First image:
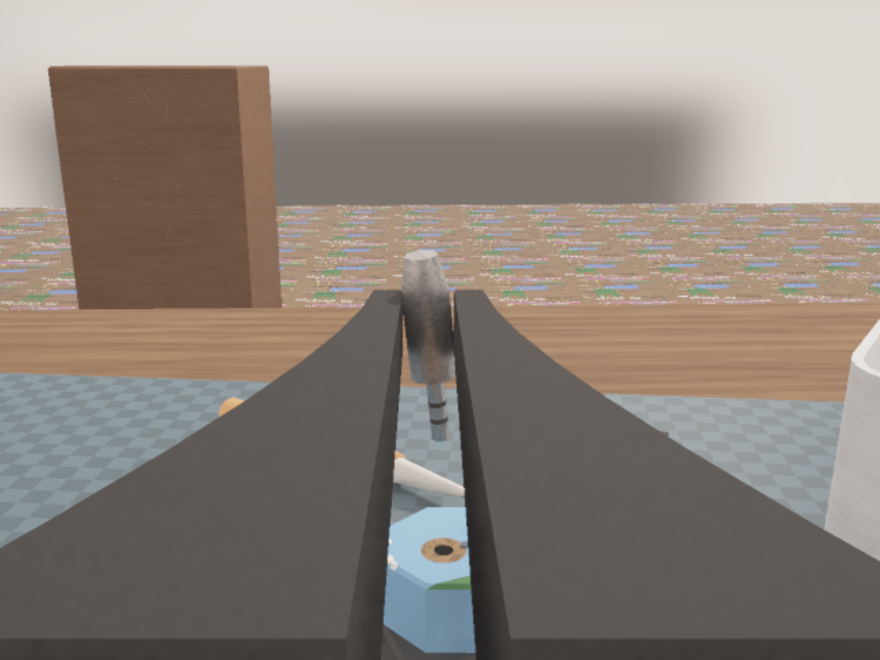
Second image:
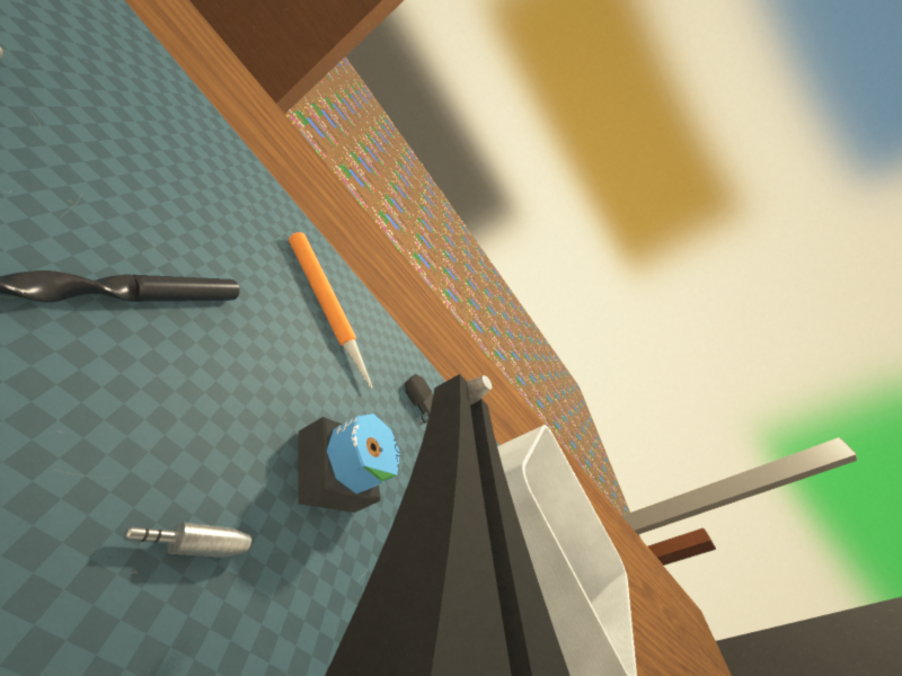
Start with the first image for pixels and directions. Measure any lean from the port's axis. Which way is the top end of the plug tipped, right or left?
It's tipped left.
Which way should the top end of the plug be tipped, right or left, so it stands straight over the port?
It should be tipped right.
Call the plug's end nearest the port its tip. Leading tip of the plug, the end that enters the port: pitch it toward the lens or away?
Toward the lens
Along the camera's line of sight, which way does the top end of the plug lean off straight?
Toward the camera
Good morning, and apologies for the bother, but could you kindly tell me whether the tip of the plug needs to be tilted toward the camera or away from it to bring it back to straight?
Toward
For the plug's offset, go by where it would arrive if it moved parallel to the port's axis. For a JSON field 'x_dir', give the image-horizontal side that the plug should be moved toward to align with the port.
right
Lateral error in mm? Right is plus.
-1 mm
